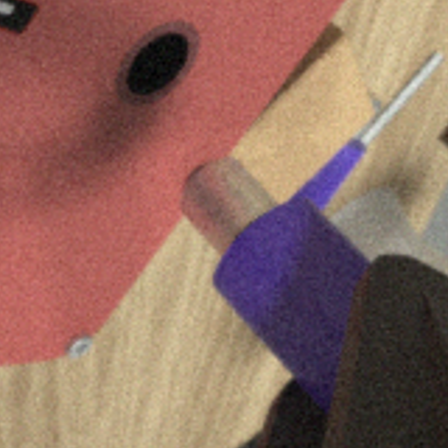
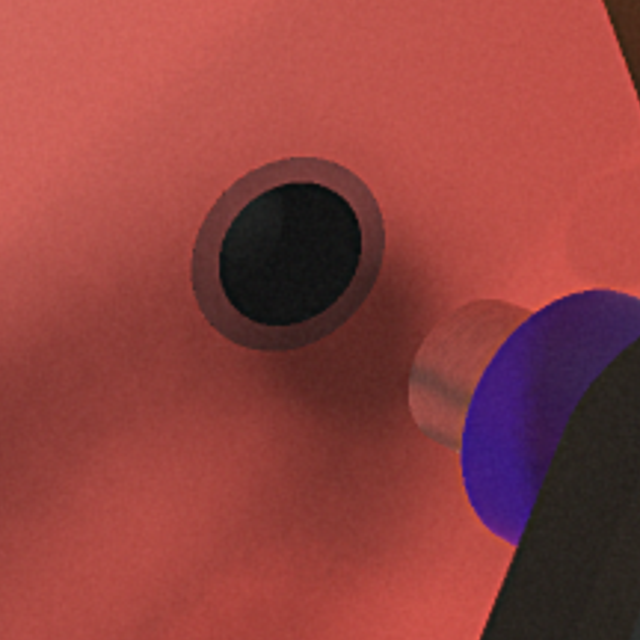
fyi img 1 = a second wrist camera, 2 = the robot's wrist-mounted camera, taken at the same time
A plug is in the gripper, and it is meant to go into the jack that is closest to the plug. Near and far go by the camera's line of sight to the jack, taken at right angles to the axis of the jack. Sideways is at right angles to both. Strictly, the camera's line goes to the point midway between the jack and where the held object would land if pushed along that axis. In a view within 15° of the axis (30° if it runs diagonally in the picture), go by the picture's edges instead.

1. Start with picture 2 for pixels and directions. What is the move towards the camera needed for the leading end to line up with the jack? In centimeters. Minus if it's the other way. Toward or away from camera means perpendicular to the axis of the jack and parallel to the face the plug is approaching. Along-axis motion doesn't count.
0.8

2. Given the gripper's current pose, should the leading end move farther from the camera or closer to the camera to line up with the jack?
closer
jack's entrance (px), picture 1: (158, 64)
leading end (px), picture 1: (202, 178)
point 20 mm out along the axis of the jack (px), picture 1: (241, 148)
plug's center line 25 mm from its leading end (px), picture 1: (317, 302)
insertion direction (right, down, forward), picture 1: [-0.70, -0.59, 0.41]
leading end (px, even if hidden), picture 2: (463, 366)
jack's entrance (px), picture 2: (292, 253)
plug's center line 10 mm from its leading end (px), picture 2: (542, 402)
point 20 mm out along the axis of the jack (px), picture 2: (424, 305)
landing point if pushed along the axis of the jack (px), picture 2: (354, 319)
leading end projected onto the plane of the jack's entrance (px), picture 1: (137, 108)
